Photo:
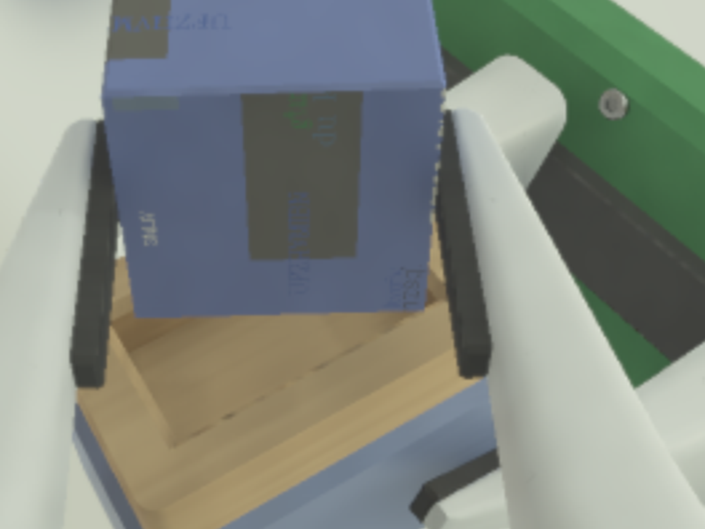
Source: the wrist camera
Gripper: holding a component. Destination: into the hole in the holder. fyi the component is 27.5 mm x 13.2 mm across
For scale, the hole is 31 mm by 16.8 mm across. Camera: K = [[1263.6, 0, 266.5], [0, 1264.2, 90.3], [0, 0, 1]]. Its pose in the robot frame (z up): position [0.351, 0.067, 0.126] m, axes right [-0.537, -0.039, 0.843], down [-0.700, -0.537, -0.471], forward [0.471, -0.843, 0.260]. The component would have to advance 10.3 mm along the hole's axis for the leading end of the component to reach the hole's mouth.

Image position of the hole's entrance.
(271, 304)
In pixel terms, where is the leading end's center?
(278, 262)
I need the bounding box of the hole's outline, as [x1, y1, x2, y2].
[107, 192, 438, 435]
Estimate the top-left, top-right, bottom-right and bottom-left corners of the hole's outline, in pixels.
(107, 315), (353, 192), (438, 293), (176, 435)
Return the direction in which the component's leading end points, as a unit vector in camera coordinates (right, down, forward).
[0.02, 0.73, 0.68]
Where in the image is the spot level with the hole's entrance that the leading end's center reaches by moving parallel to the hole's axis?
(286, 322)
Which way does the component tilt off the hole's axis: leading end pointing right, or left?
Left
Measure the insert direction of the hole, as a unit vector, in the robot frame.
[-0.21, -0.97, -0.07]
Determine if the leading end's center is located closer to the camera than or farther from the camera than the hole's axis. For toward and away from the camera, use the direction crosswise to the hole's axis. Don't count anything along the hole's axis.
Closer
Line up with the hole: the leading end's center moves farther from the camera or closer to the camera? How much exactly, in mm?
Farther, 3 mm
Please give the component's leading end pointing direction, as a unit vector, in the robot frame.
[-0.20, -0.97, -0.15]
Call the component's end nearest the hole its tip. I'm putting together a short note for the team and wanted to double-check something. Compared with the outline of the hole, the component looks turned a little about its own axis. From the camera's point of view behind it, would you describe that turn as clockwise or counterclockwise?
Clockwise
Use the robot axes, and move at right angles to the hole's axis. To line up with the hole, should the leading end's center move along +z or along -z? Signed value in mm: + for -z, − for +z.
0
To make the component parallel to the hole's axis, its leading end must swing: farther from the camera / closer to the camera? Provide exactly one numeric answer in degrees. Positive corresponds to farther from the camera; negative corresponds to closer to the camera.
1
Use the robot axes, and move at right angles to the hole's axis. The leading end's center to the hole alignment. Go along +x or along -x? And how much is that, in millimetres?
+x, 3 mm
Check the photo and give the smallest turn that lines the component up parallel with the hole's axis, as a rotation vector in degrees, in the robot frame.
[-4, 1, 0]
